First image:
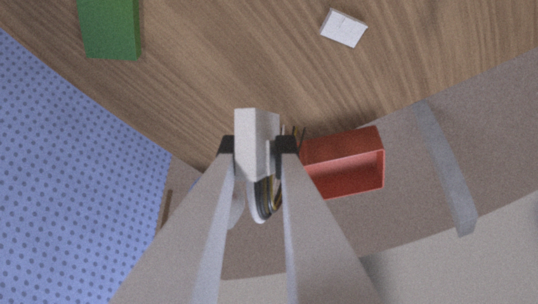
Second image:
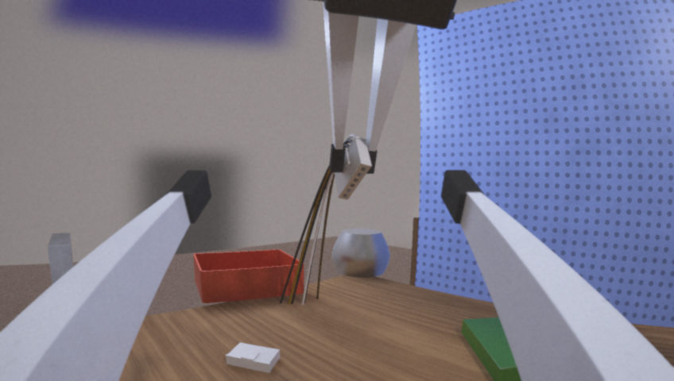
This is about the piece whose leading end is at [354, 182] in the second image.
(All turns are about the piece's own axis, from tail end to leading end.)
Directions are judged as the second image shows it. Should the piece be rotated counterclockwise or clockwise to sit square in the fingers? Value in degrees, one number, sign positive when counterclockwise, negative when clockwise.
16
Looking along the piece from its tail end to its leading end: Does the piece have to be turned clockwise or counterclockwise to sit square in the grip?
Clockwise
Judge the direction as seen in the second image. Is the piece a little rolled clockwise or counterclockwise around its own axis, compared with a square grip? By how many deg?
16 degrees clockwise
